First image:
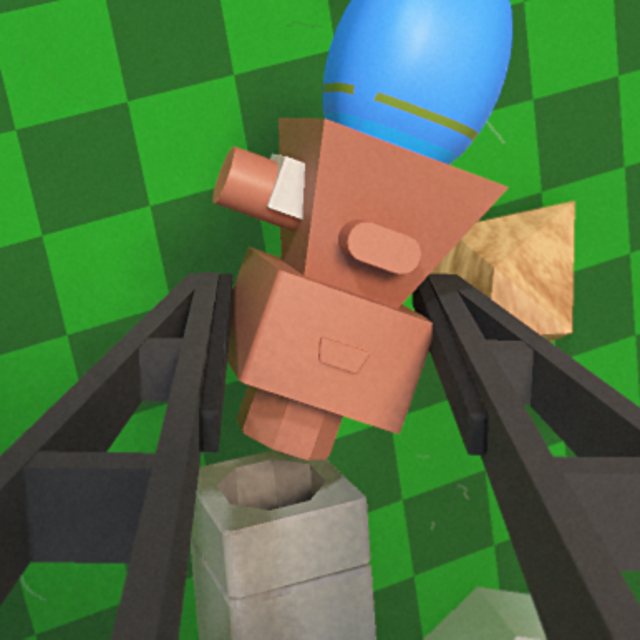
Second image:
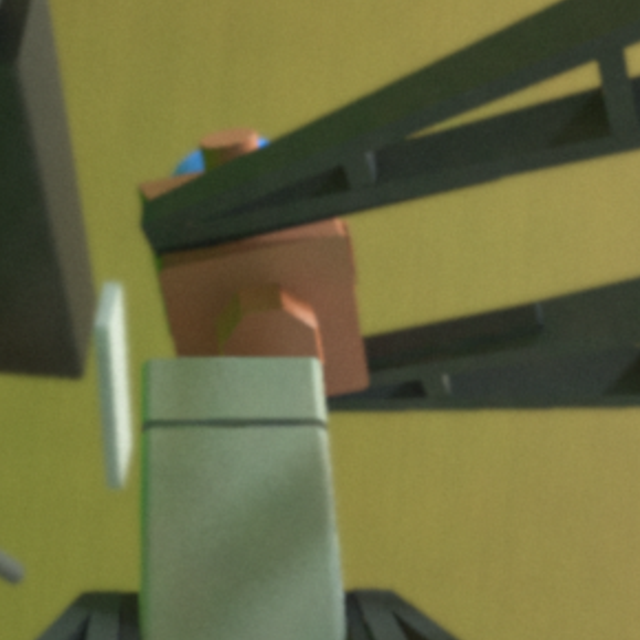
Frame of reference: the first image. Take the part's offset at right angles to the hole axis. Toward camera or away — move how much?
4.8 mm away from the camera.

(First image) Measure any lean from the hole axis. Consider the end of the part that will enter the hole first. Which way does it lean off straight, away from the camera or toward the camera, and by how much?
Toward the camera, 10.5°

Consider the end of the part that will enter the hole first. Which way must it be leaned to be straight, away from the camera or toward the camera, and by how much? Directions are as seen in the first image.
Away from the camera, 10.5°

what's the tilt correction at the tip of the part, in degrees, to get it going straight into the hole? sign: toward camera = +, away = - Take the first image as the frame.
-10.5°

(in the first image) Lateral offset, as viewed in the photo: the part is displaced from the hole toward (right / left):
Right

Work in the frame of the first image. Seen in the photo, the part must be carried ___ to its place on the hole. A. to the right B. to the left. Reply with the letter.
B

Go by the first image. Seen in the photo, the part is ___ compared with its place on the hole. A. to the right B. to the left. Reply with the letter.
A

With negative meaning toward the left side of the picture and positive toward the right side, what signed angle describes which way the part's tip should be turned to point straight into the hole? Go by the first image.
+24.4°
